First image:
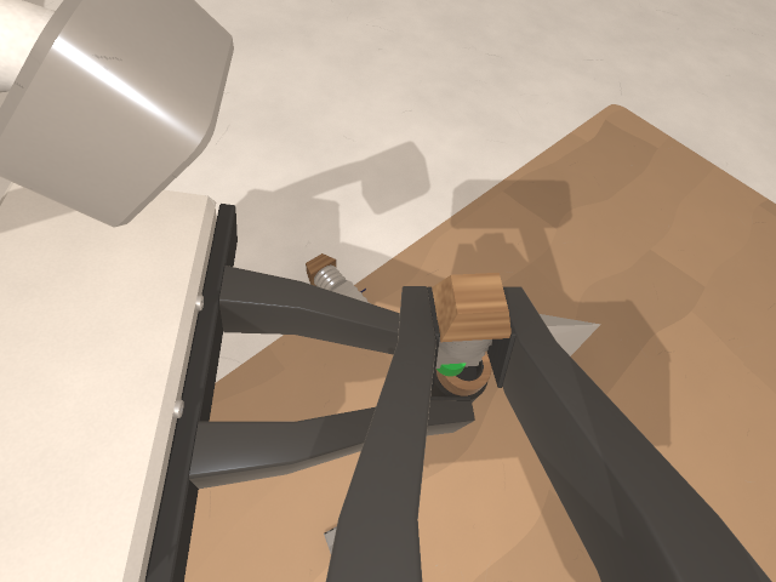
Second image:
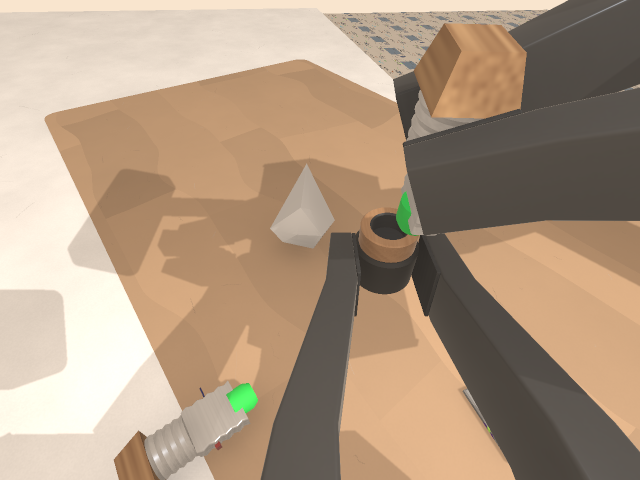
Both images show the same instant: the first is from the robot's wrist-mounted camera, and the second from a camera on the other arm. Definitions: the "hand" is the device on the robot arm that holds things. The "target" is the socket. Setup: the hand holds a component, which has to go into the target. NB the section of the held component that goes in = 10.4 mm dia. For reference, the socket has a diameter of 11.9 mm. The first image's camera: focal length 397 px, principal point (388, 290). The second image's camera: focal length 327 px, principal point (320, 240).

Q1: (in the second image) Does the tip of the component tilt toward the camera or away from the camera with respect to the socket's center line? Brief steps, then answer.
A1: Tip at (412, 225)
30 mm back along its center line: (446, 133)
If it were straight, that would be at (440, 125)
The difference has a component of 5.6 px toward the camera
At about 2.13 px/mm, that's 5.6 / 2.13 = 2.6 mm
Its back end leans asin(2.6 / 30) = 5° that way, so its tip points away from the camera
Answer: Away

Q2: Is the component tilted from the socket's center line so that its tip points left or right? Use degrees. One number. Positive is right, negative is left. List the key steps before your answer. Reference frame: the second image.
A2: Tip at (412, 225)
30 mm back along its center line: (446, 133)
If it were straight, that would be at (440, 125)
The difference has a component of 8.0 px right
At about 4.81 px/mm, that's 8.0 / 4.81 = 1.7 mm
Its back end leans asin(1.7 / 30) = 3° that way, so its tip points left
Answer: -3

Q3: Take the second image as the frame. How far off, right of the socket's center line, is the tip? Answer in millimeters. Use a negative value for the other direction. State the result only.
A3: 6.4

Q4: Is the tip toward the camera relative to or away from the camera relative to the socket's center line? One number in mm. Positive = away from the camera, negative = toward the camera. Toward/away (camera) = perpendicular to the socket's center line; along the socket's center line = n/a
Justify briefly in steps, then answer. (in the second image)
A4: The second image: tip at (412, 225), socket at (390, 225)
The first image: tip at (448, 363), socket at (466, 363)
Let g be the gap along the axis, d the offset away from the second image's camera, and s the offset to the right in the second image
s ≈ 6.4 mm
In the second image it looks 1.3 mm out along the axis: 0.74 g + 0.67 d - 0.03 s = 1.3
In the first image it looks -4.7 mm across the axis (right is positive): 0.91 d + 0.42 s = -4.7
Solving: g = 9.4 mm, d = -8.1 mm
Answer: -8.1
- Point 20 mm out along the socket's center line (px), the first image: (483, 341)
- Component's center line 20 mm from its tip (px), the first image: (458, 340)
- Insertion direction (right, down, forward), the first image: [-0.12, 0.52, 0.84]
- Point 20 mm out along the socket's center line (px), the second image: (400, 174)
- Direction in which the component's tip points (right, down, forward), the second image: [-0.02, 0.62, 0.78]
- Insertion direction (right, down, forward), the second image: [0.00, 0.70, 0.72]
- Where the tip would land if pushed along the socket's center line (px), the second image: (406, 247)
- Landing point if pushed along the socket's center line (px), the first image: (441, 373)

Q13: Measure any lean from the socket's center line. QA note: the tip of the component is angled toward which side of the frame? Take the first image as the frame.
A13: Right

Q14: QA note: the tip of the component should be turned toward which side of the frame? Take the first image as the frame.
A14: Left
